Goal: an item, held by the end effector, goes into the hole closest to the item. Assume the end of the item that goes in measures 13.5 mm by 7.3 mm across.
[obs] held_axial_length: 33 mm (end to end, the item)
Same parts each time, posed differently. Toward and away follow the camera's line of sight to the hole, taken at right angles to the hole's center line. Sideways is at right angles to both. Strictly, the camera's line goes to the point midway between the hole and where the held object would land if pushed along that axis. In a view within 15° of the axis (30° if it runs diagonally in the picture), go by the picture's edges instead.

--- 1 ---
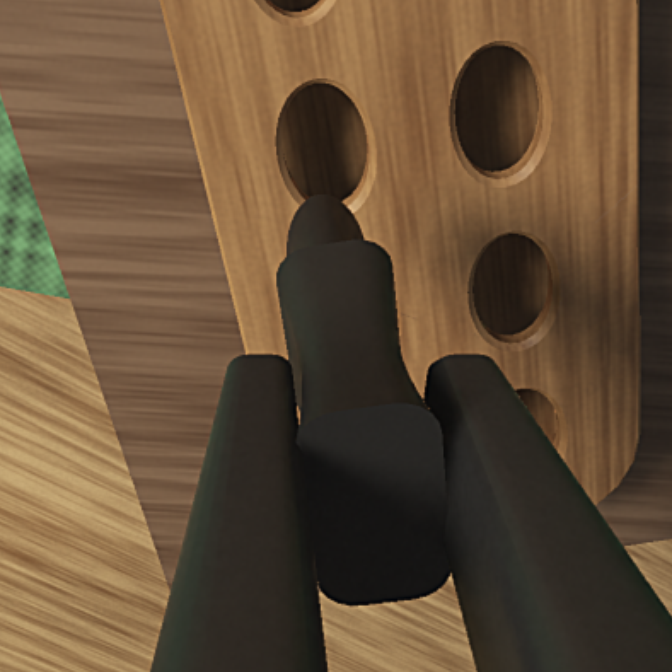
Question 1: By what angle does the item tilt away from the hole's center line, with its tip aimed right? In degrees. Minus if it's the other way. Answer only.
0

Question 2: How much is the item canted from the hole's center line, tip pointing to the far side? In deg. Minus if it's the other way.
0

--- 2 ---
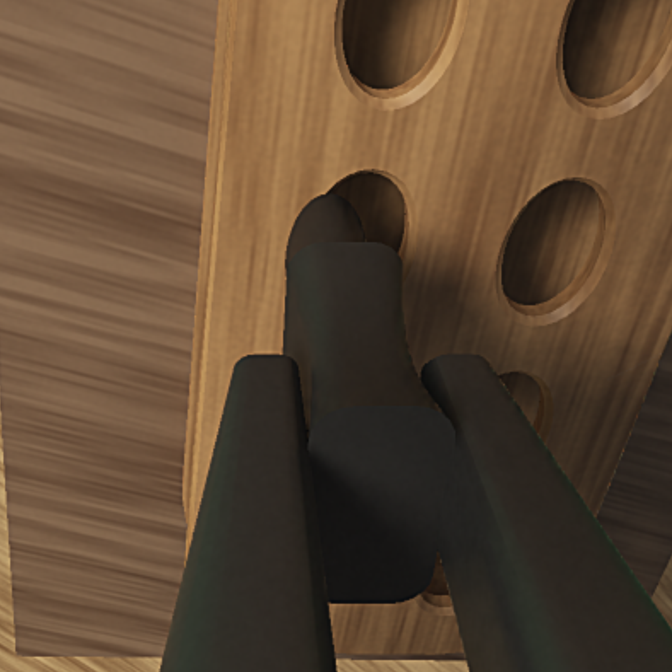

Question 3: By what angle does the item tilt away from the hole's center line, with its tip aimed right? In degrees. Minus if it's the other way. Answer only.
1

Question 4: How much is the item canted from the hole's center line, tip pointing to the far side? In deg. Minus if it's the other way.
4

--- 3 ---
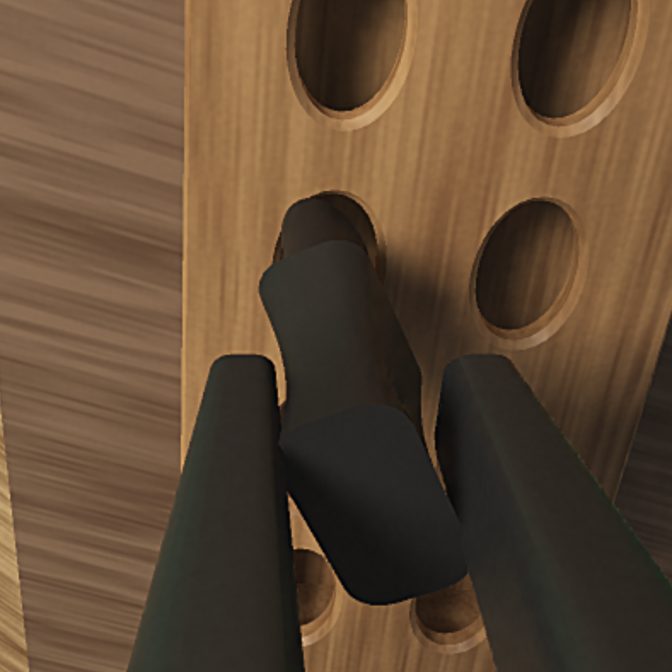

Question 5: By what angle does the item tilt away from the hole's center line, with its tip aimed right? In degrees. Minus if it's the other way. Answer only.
-2

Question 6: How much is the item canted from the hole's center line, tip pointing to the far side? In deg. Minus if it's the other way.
0

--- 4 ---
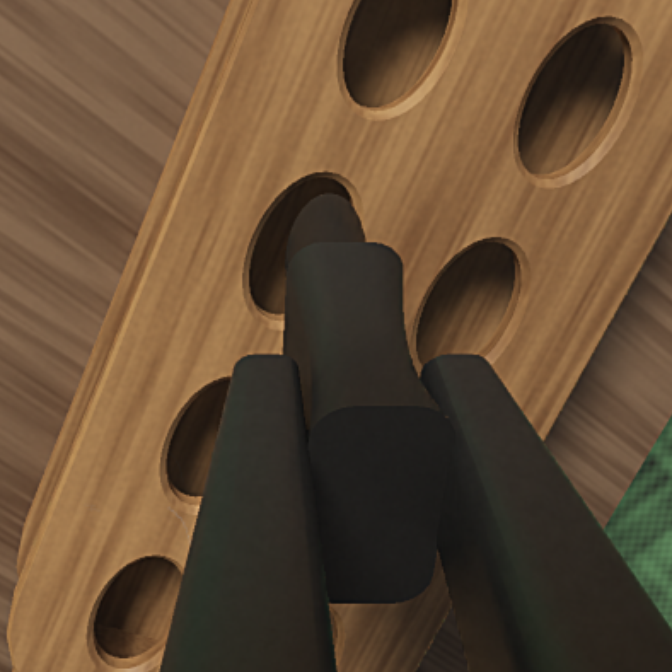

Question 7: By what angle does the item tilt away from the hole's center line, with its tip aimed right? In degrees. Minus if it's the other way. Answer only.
9

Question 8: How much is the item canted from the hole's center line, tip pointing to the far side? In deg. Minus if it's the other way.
-8

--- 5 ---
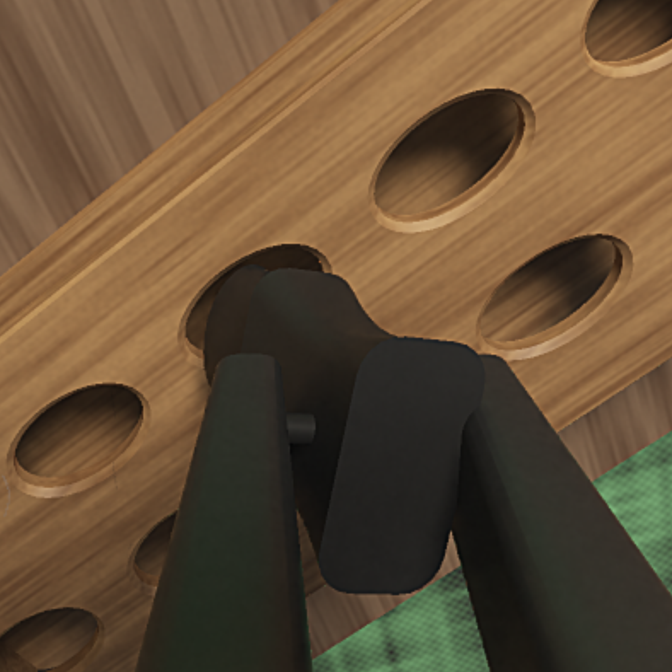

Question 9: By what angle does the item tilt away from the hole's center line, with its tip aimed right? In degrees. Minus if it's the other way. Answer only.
-14

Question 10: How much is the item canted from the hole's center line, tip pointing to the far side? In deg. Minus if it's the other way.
10

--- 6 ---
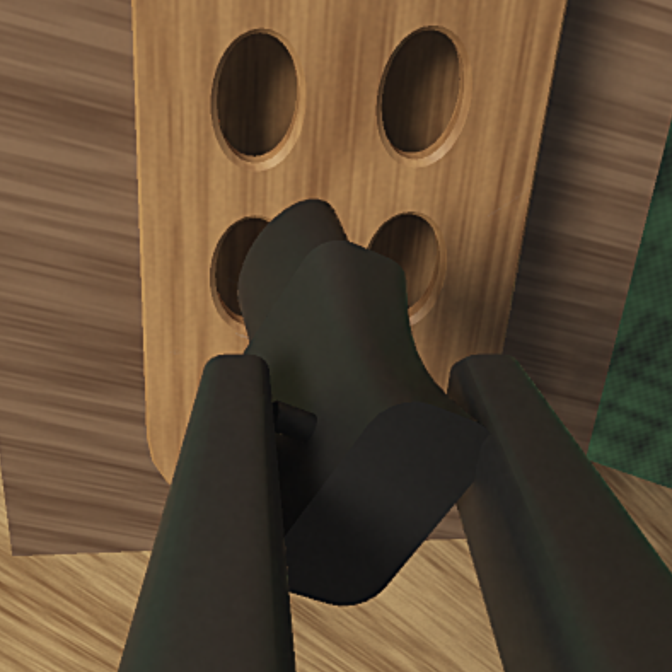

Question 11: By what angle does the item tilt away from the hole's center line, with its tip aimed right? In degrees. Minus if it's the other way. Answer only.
-3
